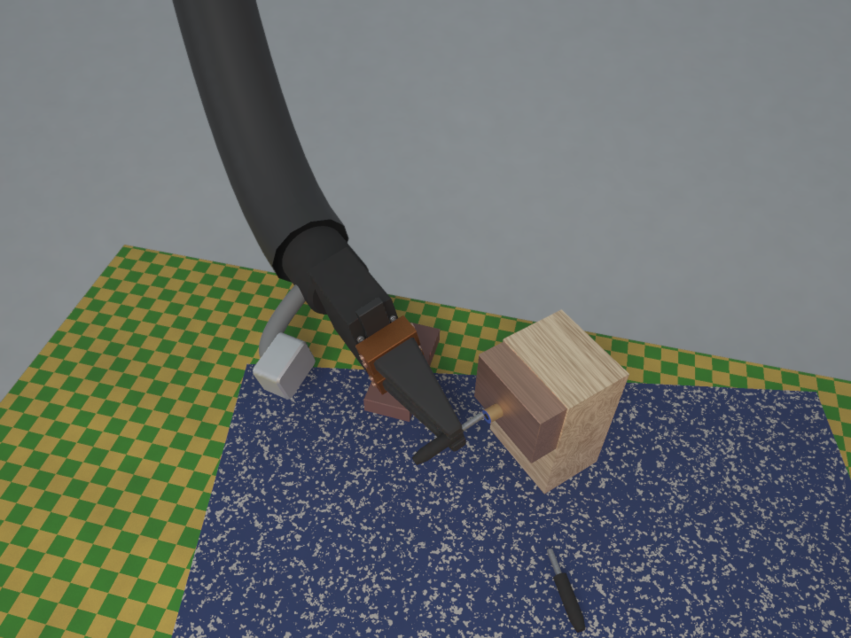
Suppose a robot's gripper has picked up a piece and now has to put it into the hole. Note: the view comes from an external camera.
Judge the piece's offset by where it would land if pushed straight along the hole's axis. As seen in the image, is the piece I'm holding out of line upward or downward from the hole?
upward
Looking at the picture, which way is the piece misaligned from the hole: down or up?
Up
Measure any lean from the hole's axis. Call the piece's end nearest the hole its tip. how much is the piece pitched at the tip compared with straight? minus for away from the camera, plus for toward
+11°
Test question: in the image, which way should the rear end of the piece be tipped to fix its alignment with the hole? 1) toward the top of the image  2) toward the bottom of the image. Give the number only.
1
